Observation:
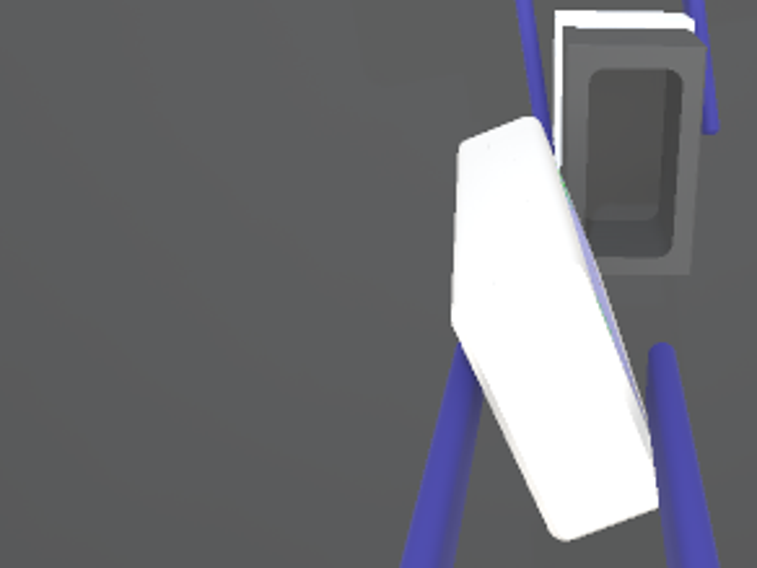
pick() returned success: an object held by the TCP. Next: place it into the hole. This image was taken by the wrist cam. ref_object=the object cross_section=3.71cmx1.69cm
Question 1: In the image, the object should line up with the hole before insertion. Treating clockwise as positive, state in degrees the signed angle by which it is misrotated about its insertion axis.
-22°
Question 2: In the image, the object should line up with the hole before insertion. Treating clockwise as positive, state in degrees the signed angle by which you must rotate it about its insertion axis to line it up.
+22°
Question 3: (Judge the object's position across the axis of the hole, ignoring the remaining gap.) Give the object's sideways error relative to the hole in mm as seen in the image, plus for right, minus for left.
-21 mm
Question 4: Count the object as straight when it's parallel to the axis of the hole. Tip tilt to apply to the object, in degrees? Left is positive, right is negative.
-3°
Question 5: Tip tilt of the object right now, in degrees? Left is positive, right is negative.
+3°
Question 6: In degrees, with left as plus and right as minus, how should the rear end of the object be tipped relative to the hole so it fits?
+3°
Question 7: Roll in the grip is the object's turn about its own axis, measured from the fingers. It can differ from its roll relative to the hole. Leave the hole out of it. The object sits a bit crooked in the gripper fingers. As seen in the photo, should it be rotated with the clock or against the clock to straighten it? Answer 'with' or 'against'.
with
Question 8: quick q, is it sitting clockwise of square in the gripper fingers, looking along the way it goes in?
no
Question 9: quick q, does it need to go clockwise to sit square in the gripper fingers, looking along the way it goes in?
yes
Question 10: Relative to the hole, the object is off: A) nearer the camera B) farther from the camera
B
